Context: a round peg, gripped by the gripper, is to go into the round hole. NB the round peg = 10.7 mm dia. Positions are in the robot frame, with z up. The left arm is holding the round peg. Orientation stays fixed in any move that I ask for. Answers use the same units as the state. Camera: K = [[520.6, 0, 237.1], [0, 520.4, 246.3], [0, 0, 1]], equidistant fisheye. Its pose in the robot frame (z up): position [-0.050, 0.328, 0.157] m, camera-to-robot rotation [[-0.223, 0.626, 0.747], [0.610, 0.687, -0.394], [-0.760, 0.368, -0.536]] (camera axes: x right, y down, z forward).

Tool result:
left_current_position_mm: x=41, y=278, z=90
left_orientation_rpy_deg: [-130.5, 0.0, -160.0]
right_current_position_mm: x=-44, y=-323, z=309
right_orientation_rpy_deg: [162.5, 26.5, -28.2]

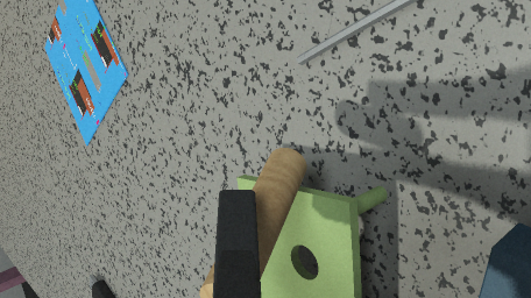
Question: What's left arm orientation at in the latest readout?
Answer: [-130.5, 0.0, -160.0]
